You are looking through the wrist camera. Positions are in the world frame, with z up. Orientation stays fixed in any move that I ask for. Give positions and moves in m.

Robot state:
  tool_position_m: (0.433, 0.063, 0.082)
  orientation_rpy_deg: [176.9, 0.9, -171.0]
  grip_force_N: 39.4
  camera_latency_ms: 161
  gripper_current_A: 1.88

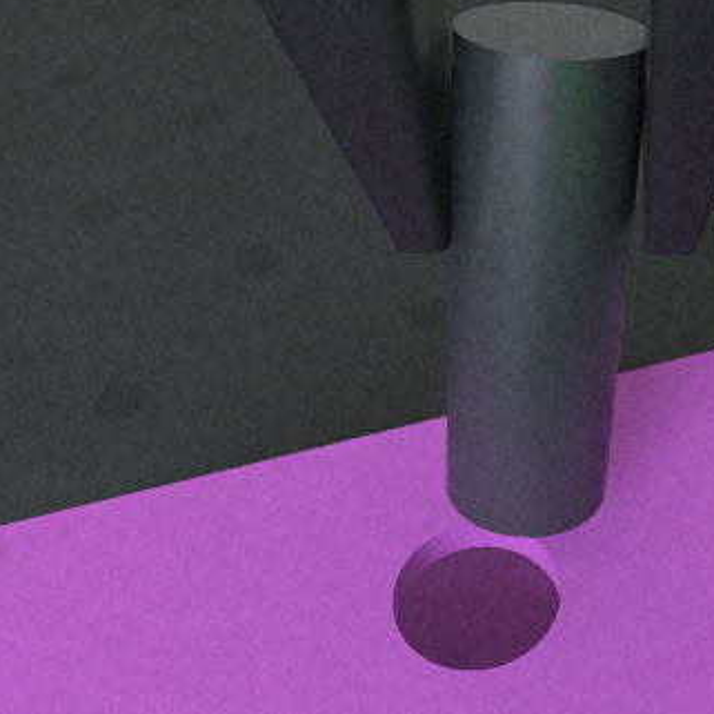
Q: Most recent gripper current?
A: 1.88 A
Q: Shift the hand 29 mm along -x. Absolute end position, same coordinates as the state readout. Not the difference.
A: (0.404, 0.063, 0.082)
